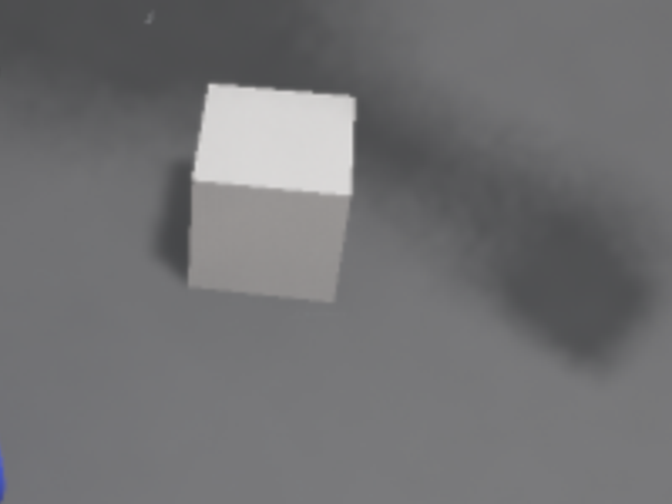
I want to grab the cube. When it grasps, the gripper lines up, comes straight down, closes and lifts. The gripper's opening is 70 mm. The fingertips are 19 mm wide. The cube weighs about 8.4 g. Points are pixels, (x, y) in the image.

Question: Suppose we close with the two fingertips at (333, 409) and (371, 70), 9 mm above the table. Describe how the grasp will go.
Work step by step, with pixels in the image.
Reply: Way in: clear.
The fingers overlap it by 12 mm from their tips.
Width at the pads: 20 mm
Once gripped, the pads press on it head-on.
Weight: about 8.4 g
Center of mass: (270, 192), 8 mm horizontally from the middle of where it's gripped
The pads can hold that.
Answer: It's held firmly, and lifts cleanly.
